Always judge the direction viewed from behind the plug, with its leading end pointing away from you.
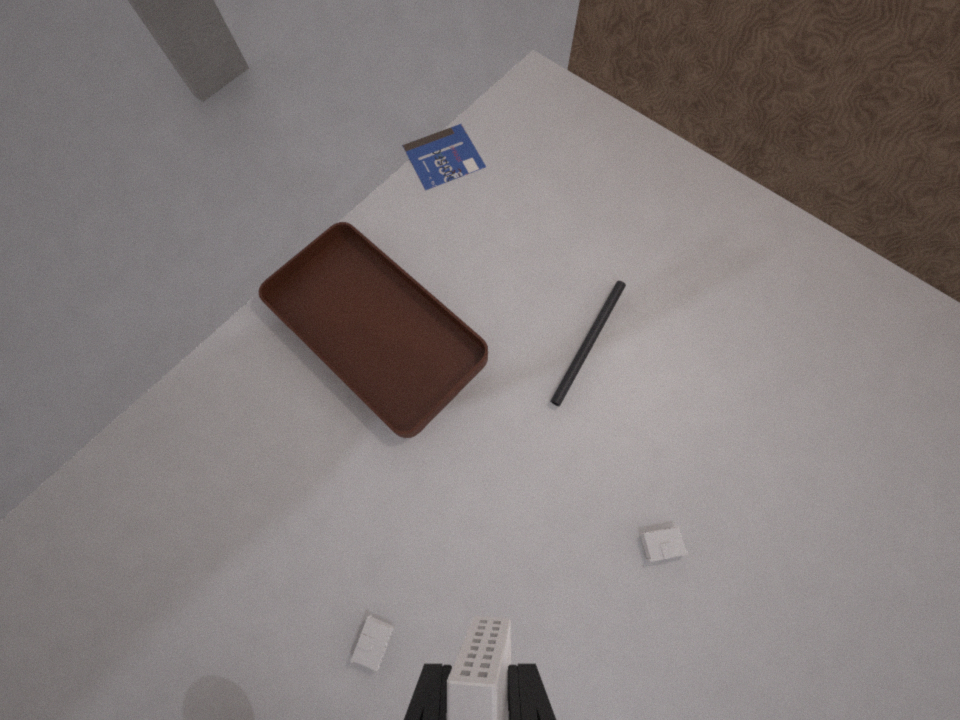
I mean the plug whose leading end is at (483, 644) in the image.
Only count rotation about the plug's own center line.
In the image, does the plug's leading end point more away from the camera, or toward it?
toward
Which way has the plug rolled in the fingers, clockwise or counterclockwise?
counterclockwise
